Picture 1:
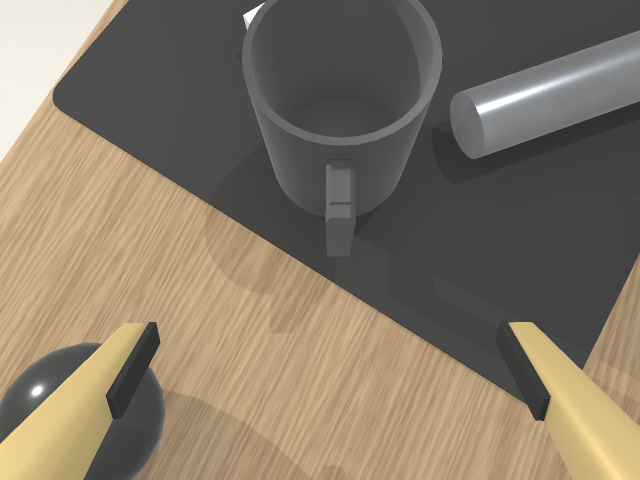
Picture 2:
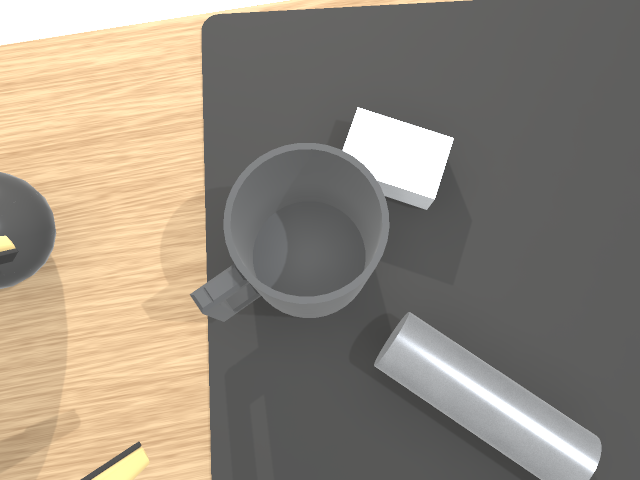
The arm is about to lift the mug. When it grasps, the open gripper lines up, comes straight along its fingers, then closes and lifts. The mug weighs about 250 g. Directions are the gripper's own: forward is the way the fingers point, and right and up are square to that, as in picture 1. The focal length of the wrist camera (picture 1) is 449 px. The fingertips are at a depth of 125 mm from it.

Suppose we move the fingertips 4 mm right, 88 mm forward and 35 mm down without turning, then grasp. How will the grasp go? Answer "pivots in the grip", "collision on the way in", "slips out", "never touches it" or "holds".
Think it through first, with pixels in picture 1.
Open fingertips: (240, 276) and (432, 275)
Their height above the table: 44 mm
Way in: clear.
Between the pads: nothing. They close 16 mm to the side of it.
Answer: never touches it

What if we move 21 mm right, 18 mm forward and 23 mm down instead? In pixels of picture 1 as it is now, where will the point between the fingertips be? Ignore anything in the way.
(388, 353)

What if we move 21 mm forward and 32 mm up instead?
(325, 196)

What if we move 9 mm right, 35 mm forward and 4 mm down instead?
(353, 279)

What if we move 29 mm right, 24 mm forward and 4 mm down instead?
(416, 296)

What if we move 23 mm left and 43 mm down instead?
(255, 439)

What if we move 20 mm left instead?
(255, 331)

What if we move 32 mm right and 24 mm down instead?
(434, 395)

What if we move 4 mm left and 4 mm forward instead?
(313, 322)
